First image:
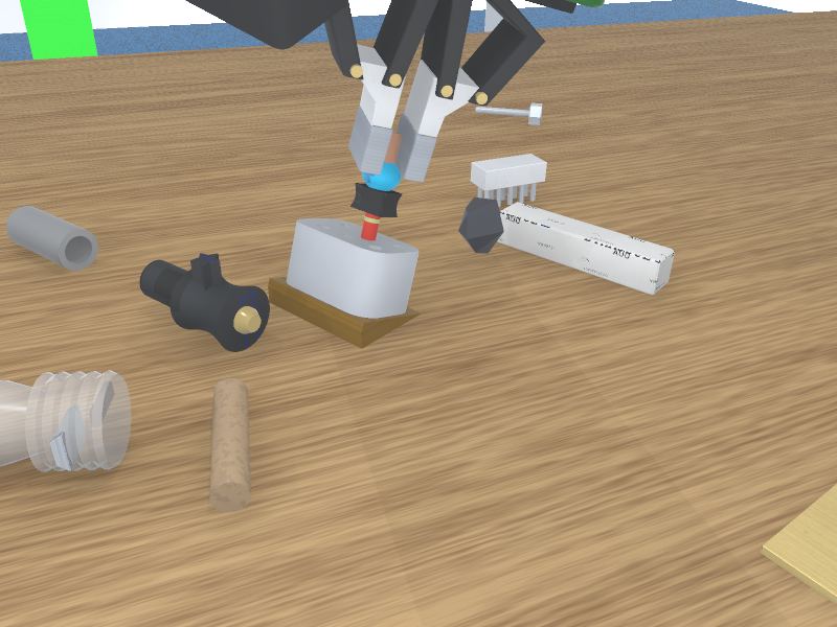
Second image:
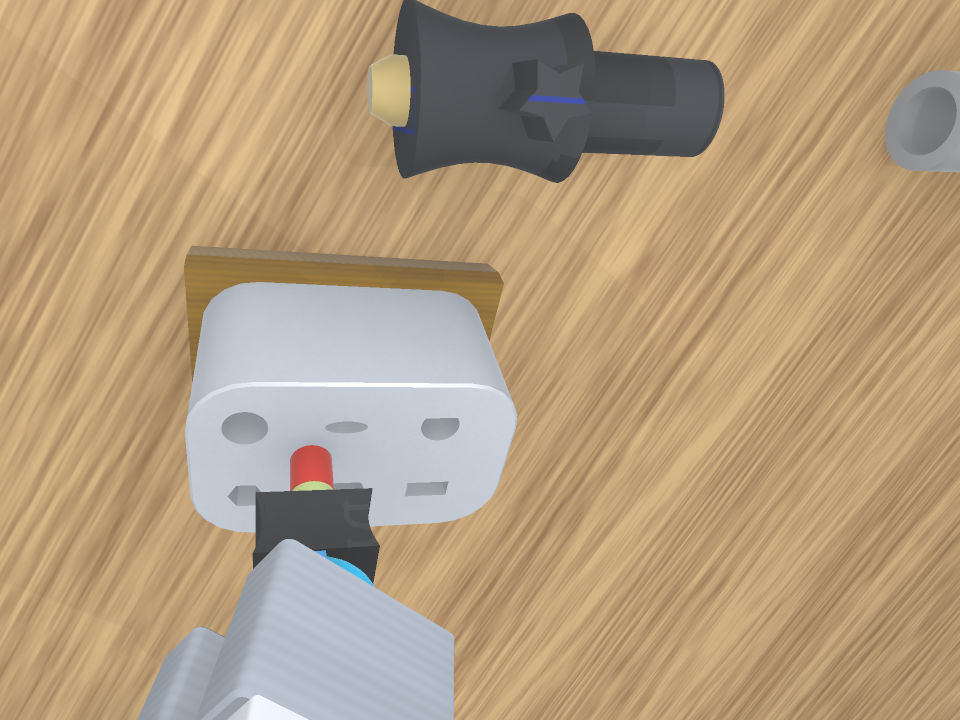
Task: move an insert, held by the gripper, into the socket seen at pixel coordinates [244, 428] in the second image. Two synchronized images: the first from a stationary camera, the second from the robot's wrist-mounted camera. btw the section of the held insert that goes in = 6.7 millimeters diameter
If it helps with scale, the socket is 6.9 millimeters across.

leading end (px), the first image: [368, 238]
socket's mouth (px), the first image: [375, 247]
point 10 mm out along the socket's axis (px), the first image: [380, 224]
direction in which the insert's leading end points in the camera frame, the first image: [-0.22, 0.94, 0.27]
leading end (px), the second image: [310, 458]
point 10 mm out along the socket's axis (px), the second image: [242, 477]
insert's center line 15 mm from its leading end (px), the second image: [313, 534]
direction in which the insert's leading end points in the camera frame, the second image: [-0.21, -0.63, 0.75]
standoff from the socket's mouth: 0.6 mm
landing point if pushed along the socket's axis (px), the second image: [310, 456]
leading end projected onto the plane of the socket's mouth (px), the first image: [367, 240]
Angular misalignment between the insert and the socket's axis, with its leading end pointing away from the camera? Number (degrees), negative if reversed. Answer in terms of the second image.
-0.7
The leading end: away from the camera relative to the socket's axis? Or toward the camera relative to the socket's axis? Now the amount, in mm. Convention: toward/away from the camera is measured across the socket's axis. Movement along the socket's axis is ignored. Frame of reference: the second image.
away, 6.5 mm
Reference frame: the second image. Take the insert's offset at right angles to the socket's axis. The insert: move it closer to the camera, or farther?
Closer
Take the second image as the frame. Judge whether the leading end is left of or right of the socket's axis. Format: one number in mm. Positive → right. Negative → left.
10.1
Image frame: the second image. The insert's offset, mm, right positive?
10.1 mm
